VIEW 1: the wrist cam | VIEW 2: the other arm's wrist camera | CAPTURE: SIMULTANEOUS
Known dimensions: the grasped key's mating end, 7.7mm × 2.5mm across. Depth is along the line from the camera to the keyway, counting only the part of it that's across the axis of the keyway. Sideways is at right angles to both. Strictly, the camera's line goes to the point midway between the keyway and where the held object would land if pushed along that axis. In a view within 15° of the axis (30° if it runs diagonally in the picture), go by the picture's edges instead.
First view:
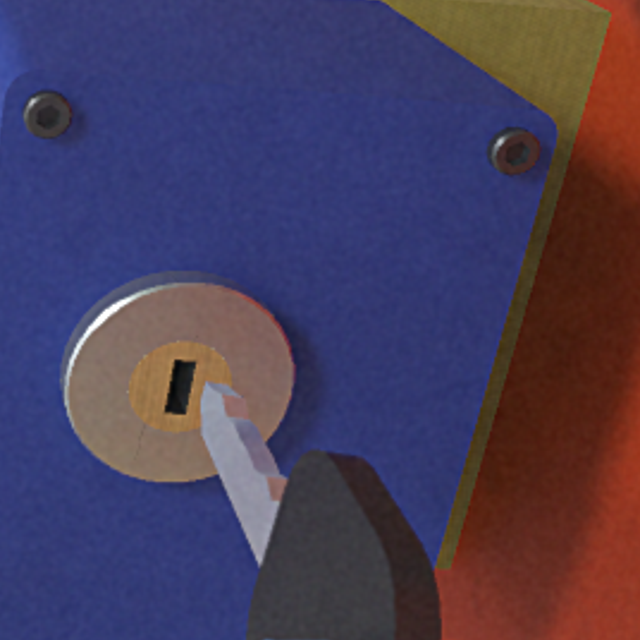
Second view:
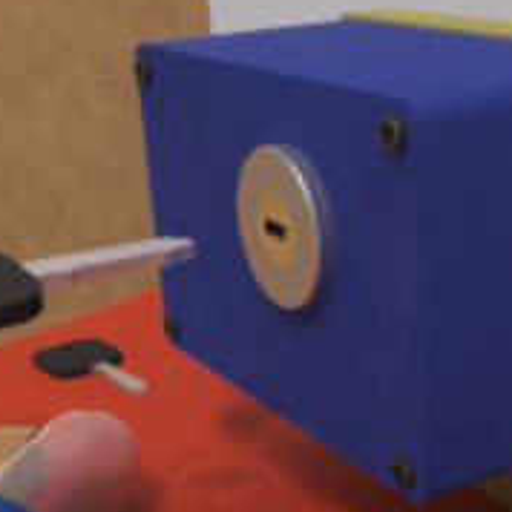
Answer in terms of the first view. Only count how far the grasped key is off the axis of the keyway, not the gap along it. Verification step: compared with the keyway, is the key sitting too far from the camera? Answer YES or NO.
NO
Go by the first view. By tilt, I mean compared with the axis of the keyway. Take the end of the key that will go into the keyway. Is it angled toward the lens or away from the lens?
Away from the lens
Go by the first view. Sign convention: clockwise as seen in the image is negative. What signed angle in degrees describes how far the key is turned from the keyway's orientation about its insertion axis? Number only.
-4
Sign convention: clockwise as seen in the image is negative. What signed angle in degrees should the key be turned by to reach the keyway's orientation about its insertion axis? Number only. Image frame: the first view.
4
